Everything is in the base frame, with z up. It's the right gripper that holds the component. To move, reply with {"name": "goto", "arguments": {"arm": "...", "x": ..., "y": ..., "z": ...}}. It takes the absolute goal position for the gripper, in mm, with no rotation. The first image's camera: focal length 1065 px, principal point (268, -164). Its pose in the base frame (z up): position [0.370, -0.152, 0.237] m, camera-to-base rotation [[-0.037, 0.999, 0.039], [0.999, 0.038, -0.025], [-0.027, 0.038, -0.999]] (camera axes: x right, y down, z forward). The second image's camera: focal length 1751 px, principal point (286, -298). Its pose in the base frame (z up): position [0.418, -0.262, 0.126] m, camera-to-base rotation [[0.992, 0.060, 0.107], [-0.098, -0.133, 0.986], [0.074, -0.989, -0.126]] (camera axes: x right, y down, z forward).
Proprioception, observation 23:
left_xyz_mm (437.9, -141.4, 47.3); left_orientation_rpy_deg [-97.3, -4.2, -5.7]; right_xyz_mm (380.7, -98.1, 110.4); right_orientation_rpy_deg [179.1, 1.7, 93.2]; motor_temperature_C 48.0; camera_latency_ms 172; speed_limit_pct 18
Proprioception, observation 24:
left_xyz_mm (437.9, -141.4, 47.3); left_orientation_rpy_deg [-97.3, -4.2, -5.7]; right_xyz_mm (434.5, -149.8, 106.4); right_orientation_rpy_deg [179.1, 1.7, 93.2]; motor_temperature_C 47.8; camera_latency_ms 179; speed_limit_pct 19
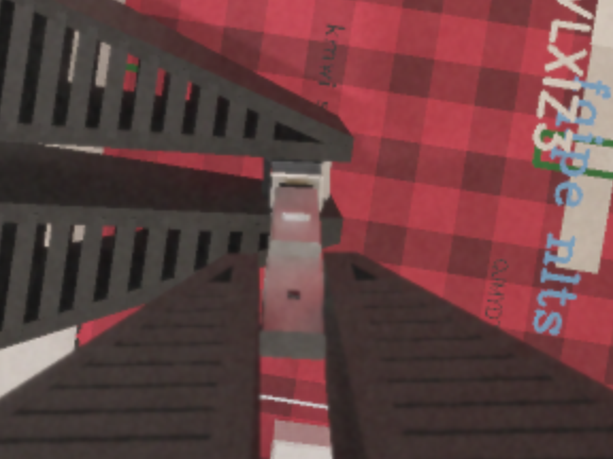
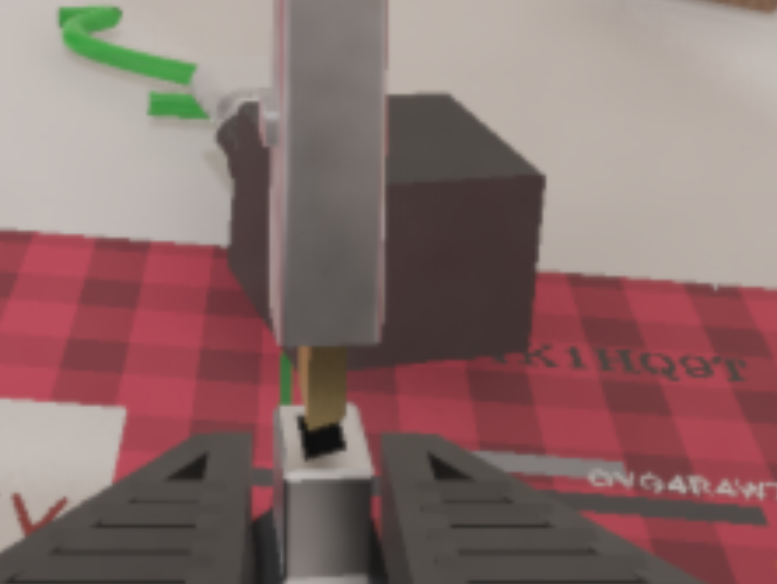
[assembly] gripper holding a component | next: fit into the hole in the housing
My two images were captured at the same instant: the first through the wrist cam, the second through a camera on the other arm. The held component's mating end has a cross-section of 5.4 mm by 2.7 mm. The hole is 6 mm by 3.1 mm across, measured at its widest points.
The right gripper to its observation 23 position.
{"name": "goto", "arguments": {"arm": "right", "x": 380.7, "y": -98.1, "z": 110.4}}
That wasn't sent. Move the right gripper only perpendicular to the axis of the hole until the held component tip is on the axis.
{"name": "goto", "arguments": {"arm": "right", "x": 434.5, "y": -149.8, "z": 106.4}}
